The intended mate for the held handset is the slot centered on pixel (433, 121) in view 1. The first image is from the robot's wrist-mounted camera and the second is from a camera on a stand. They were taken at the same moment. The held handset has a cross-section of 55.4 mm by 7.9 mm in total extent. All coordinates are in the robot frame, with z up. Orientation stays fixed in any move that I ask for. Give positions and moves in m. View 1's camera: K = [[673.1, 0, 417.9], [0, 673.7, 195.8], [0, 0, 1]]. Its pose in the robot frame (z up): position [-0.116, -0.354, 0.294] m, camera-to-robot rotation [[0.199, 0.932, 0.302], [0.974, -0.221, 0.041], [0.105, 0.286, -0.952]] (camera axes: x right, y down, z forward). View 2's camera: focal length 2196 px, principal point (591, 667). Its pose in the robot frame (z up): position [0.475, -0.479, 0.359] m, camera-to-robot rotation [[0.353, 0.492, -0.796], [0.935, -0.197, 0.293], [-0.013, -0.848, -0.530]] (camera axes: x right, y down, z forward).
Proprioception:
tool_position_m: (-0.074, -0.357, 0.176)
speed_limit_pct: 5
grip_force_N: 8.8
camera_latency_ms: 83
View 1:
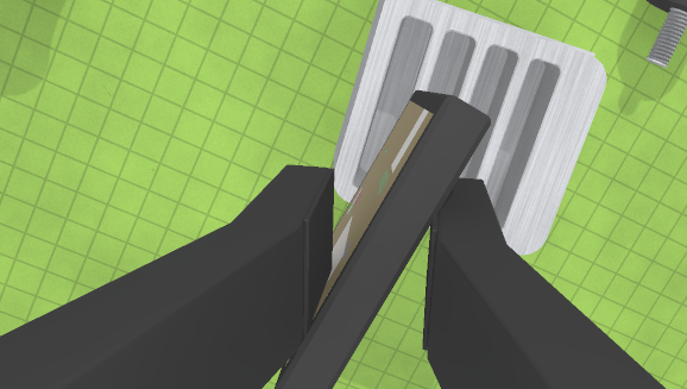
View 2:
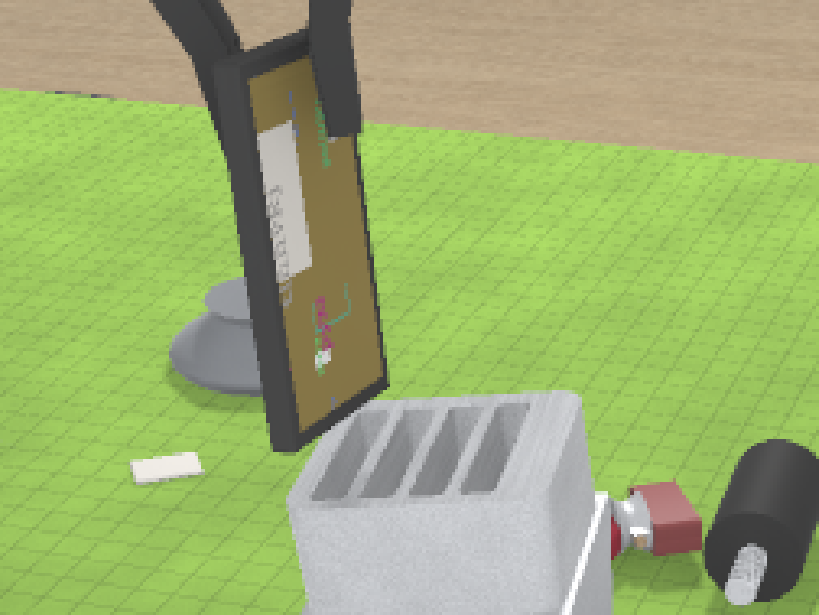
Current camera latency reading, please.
83 ms

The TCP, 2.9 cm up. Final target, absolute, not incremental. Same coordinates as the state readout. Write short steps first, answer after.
Now at (-0.074, -0.357, 0.176)
Move by (0.000, 0.000, 0.029)
x: -0.074 + 0.000 = -0.074
y: -0.357 + 0.000 = -0.357
z: 0.176 + 0.029 = 0.205
Answer: (-0.074, -0.357, 0.205)

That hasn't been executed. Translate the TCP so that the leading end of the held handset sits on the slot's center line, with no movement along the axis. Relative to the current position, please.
(-0.010, 0.019, 0.001)
